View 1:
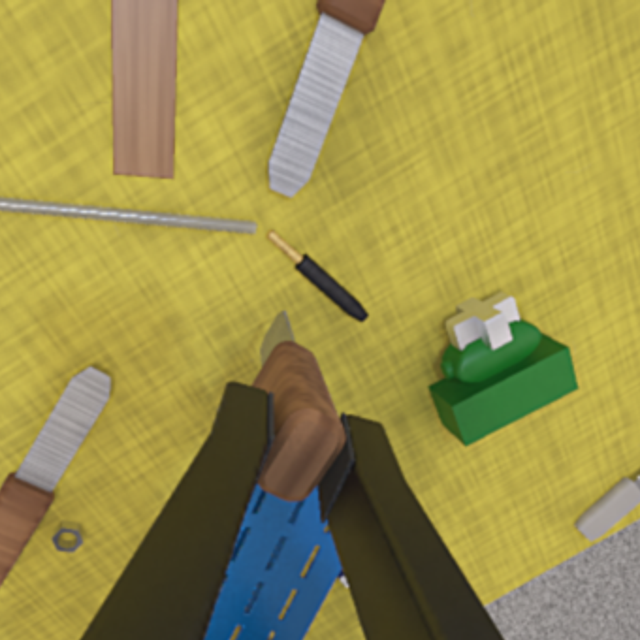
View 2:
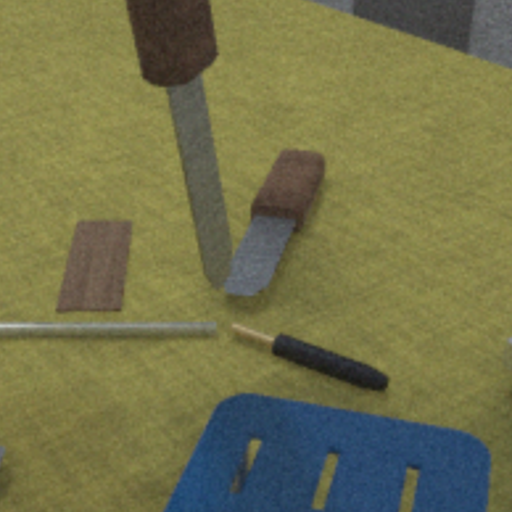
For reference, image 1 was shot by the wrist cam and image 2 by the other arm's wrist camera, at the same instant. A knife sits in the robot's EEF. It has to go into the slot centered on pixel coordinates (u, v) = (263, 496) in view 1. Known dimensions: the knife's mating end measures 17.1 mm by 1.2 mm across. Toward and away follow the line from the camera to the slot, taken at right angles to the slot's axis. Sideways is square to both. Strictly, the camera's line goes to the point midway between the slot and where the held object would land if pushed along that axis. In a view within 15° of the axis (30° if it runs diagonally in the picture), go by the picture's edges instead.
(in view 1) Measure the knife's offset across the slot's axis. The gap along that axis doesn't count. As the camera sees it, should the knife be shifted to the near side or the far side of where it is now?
the far side
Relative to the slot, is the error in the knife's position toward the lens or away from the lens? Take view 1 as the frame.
Toward the lens
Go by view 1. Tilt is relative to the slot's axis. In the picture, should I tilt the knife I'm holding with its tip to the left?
Yes
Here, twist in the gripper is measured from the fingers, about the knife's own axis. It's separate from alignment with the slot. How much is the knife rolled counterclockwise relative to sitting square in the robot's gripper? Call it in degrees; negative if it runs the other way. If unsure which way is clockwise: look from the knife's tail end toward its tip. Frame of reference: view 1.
-12.8
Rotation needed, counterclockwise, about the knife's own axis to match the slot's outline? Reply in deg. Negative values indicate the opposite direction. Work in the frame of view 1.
6.9
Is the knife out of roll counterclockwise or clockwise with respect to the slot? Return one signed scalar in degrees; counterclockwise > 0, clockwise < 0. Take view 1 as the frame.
-6.9
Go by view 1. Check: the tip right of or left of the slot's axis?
right
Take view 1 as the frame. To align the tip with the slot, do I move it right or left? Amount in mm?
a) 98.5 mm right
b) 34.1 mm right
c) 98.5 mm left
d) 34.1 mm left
d
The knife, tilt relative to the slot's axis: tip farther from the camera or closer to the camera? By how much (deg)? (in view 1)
farther, 5.3 degrees
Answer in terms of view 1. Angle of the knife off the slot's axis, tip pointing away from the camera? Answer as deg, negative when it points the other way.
5.3
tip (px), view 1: [271, 325]
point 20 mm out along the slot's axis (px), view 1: [272, 521]
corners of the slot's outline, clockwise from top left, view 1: [268, 477], [274, 479], [257, 515], [251, 513]
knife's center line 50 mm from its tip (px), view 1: [280, 365]
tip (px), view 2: [223, 283]
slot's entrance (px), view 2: [246, 461]
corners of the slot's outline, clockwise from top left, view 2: [252, 433], [263, 435], [240, 491], [228, 488]
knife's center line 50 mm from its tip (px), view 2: [190, 114]
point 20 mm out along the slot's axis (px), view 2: [246, 388]
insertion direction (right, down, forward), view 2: [-0.03, 0.82, 0.58]
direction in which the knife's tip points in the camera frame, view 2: [0.13, 0.81, 0.57]
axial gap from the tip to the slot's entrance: 0.4 mm
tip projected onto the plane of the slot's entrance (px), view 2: [223, 284]
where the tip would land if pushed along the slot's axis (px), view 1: [271, 325]
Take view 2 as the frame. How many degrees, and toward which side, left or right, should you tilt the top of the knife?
8.9 degrees, right
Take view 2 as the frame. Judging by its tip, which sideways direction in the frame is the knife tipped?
Right
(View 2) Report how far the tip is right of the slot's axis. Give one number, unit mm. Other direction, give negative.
-5.6
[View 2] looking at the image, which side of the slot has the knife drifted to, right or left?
left
